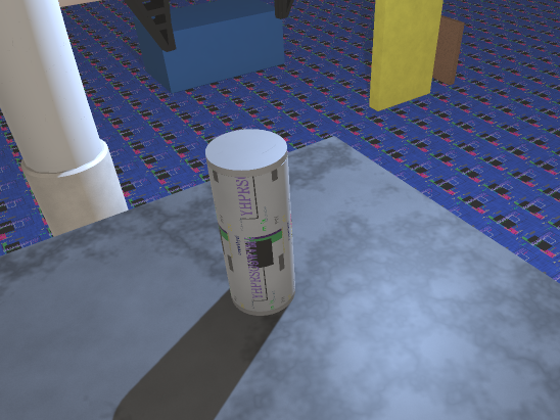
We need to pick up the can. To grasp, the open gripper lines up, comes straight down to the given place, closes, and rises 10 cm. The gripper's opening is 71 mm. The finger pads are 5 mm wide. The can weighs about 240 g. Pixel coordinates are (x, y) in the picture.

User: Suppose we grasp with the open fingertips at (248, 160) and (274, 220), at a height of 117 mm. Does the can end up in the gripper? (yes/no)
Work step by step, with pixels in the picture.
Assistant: Way in: a finger hits the can at (242, 138).
Answer: no
